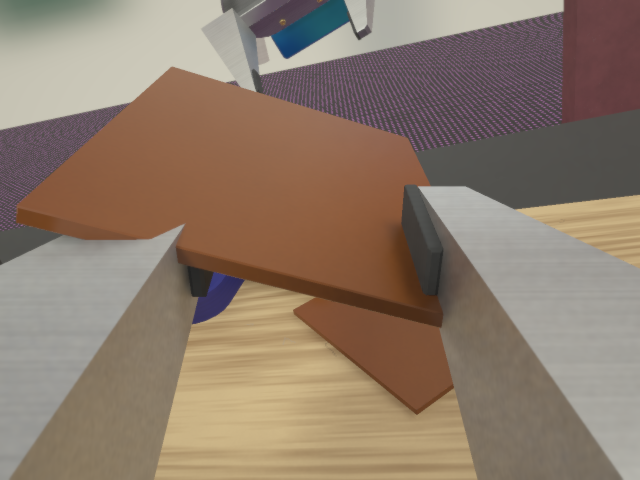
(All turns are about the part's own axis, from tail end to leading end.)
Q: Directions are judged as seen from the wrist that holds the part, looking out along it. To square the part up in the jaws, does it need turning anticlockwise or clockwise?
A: anticlockwise
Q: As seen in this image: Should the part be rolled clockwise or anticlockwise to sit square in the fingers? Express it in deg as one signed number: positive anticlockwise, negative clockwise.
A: 17
